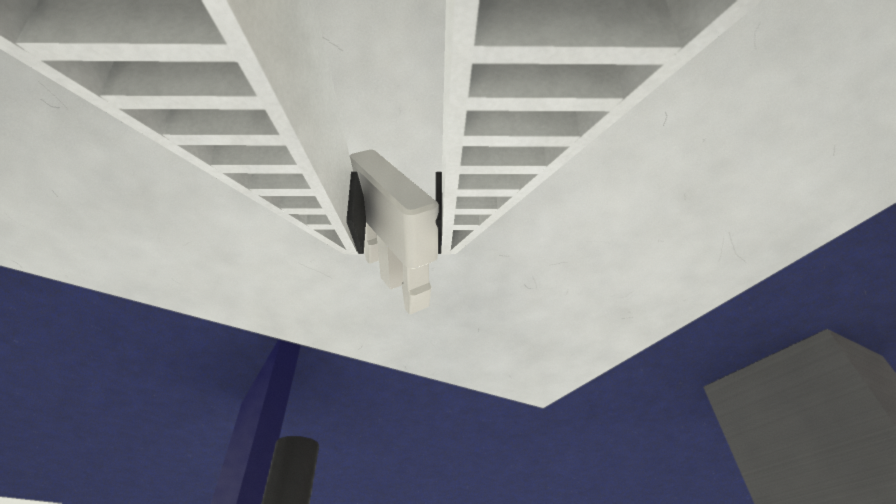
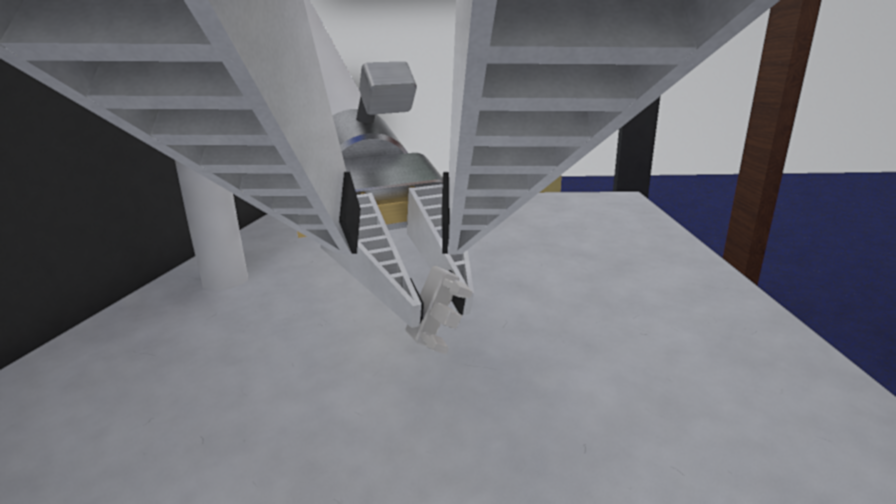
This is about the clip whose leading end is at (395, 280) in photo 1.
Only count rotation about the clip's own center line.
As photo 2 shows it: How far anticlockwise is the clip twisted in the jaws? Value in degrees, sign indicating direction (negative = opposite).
-31
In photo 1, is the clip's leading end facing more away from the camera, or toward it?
Away
